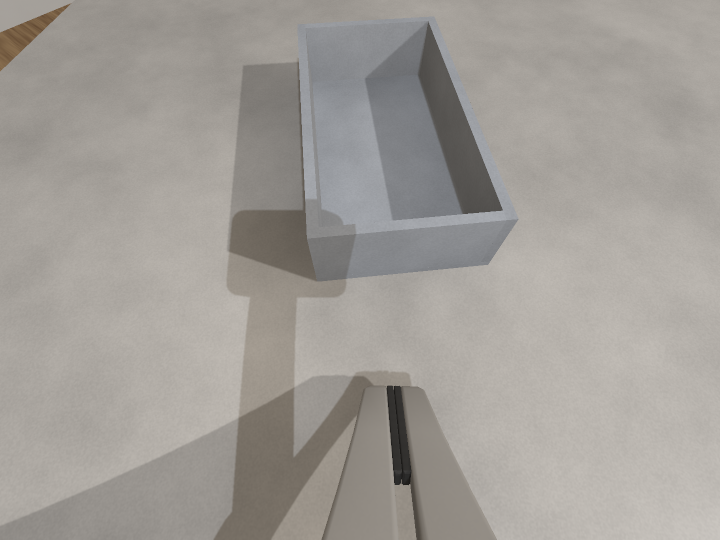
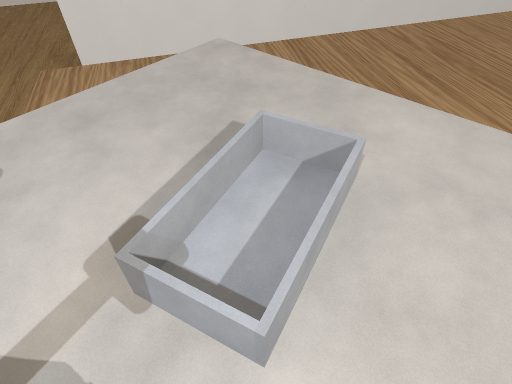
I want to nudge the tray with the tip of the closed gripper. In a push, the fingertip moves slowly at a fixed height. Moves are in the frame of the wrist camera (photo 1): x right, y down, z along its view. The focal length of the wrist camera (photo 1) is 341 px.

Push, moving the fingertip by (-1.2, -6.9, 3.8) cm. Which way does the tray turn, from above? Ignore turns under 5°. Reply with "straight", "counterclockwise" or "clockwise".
clockwise
